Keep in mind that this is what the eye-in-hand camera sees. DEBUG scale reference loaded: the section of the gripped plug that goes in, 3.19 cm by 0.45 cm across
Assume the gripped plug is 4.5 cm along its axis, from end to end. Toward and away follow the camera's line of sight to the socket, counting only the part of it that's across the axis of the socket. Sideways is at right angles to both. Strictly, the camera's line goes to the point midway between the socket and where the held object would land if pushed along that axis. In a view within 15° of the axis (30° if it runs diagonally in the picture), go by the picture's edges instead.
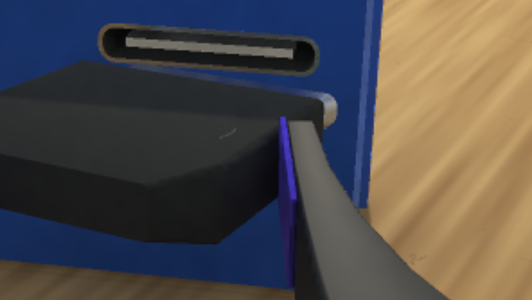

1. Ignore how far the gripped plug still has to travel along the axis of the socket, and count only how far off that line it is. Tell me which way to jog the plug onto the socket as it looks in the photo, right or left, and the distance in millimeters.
Left, 5.8 millimeters

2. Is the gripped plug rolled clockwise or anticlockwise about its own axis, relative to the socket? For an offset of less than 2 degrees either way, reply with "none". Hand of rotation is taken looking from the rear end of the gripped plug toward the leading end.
none

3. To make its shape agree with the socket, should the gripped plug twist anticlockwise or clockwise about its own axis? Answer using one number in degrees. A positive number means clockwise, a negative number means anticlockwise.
+1

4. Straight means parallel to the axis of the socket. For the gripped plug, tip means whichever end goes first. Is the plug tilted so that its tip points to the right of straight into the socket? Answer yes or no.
yes

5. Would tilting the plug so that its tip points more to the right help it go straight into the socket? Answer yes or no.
no

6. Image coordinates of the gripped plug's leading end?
(229, 93)

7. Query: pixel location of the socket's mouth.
(207, 49)

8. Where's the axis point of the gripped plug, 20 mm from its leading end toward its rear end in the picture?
(159, 130)

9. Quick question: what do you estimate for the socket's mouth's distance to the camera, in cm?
16.9 cm

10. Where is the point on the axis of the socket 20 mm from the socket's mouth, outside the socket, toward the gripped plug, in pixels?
(179, 95)

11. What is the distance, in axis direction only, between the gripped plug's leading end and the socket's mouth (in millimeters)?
12.6

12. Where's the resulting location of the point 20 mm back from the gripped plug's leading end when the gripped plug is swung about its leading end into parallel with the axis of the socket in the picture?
(203, 149)

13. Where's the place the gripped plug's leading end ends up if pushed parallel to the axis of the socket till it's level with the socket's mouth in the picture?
(243, 63)
